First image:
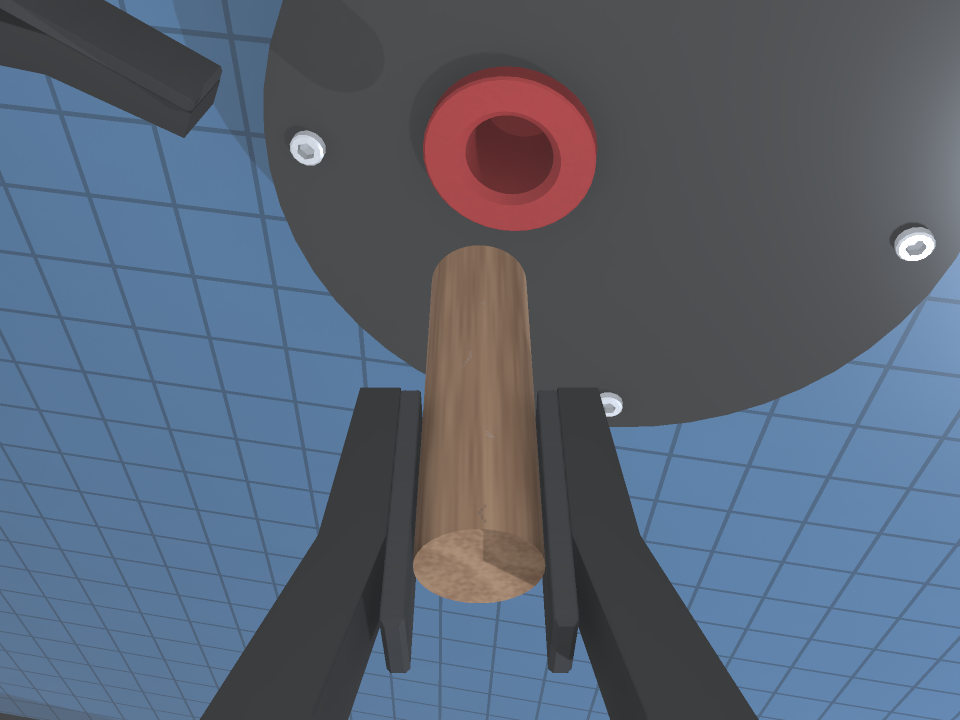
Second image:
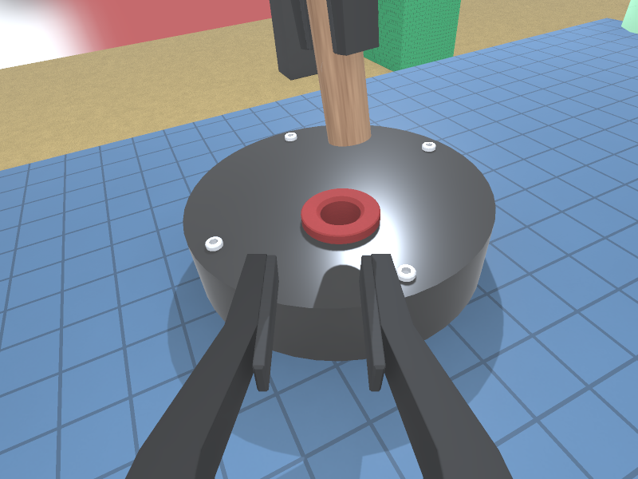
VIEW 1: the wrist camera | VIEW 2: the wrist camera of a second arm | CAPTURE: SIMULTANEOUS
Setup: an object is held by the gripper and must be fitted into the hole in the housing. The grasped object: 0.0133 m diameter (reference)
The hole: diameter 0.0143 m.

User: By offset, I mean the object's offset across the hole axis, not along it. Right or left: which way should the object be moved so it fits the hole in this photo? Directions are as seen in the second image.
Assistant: left

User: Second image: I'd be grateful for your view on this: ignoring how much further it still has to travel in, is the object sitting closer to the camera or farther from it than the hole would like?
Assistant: farther

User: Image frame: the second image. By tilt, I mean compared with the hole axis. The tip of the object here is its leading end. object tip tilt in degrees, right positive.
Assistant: 5.5

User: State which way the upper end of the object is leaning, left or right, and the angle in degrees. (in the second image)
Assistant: Left, 5.5 degrees

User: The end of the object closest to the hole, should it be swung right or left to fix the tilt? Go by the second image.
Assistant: It should be swung left.

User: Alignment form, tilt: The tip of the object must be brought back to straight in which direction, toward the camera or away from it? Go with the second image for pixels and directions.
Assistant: The tip must be brought back 7.1° away from the camera.
